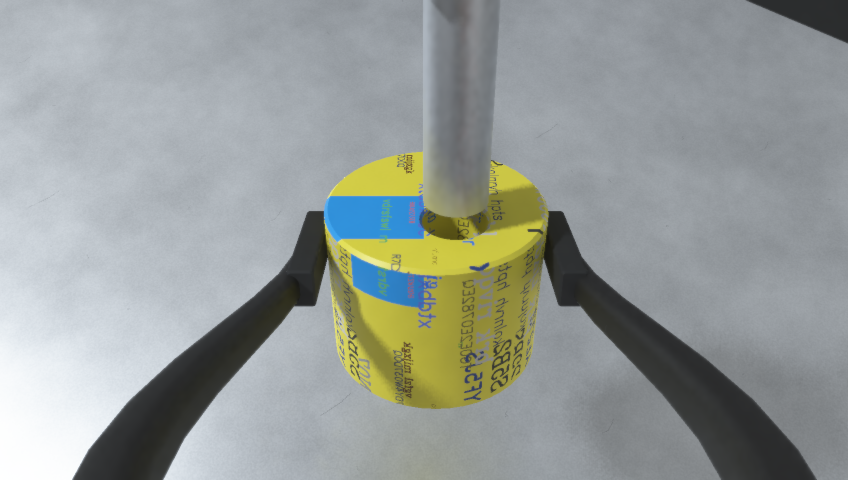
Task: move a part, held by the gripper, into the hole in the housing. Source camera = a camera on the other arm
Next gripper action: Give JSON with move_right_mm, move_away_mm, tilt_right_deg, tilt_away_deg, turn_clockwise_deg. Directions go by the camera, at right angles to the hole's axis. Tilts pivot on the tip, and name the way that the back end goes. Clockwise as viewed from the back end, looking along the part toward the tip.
{"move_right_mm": 0.0, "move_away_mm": 0.0, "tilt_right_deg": 0, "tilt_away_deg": 0, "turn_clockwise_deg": 0}
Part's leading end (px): [455, 199]
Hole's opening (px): [455, 219]
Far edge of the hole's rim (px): [455, 201]
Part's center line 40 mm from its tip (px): [460, 26]
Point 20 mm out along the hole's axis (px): [457, 142]
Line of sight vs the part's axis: 58°
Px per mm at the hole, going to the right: 4.3
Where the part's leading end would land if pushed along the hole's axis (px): [455, 219]
